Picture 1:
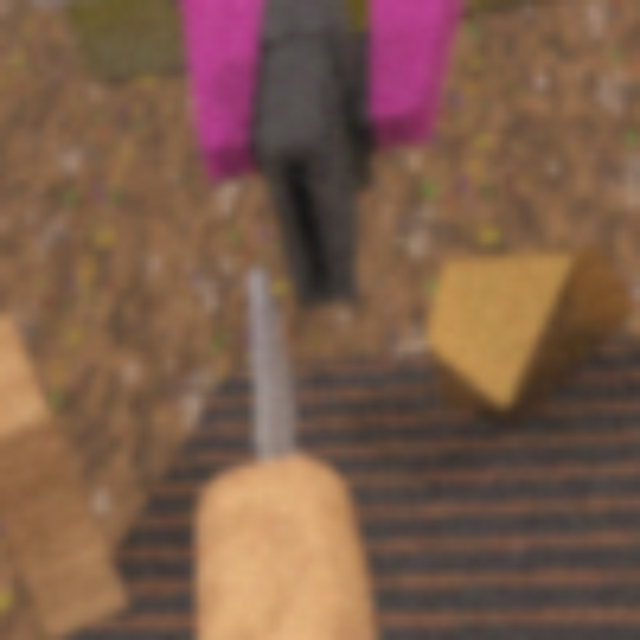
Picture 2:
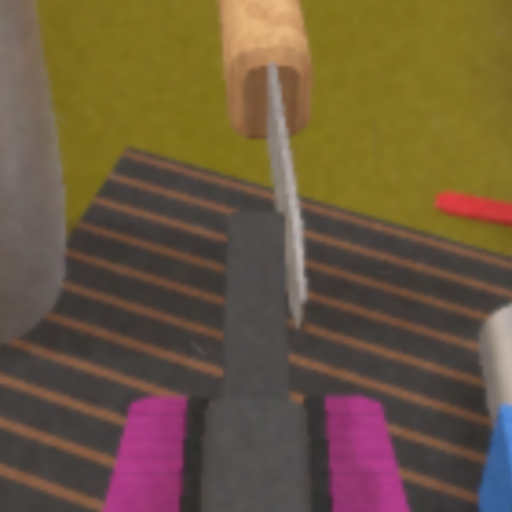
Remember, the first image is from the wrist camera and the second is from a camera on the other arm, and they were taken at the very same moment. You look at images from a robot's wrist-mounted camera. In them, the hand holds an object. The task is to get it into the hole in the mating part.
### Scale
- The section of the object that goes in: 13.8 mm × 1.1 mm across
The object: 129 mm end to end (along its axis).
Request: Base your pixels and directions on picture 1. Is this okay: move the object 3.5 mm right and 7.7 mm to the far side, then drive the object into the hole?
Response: Not yet. That move goes the wrong way. Swing the object's back end 4 degrees left, pivoting on its leading end. Move the object 3.5 mm right and 7.7 mm to the near side. Then guide it straight in.

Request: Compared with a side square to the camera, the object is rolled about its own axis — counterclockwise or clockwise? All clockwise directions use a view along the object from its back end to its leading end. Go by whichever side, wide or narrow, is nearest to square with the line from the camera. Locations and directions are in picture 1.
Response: counterclockwise

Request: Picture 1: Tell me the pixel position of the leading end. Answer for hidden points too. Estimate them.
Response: (268, 292)

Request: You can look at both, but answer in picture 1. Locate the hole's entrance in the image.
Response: (308, 227)

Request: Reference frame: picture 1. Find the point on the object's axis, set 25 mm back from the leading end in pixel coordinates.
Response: (276, 426)

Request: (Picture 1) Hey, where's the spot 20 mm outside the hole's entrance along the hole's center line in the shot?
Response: (301, 331)

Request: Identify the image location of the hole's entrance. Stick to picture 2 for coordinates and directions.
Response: (255, 276)

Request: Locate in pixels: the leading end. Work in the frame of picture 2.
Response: (303, 317)

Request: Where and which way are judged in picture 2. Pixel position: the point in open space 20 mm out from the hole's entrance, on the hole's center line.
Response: (255, 161)

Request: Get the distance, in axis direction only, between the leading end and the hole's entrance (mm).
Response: 0.2

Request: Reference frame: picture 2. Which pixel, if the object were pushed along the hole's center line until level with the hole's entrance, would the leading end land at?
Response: (303, 318)

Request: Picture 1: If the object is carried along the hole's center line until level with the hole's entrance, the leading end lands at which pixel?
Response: (268, 291)

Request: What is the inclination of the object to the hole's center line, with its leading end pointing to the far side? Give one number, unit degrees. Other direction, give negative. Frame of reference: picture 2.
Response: 0
